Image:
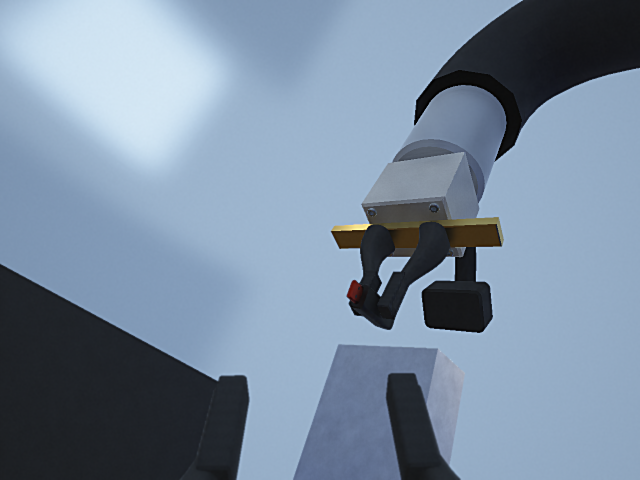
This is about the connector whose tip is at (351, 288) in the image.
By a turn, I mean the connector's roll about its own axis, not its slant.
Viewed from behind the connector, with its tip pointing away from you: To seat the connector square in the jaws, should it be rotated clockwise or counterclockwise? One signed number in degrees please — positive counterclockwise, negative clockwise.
-6
